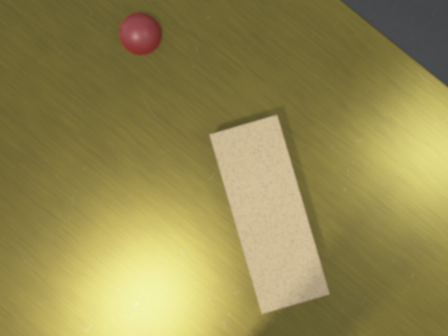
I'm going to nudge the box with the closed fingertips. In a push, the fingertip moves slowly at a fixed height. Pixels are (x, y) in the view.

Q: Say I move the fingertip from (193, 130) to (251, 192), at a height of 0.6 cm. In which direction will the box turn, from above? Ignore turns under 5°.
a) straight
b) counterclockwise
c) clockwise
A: c
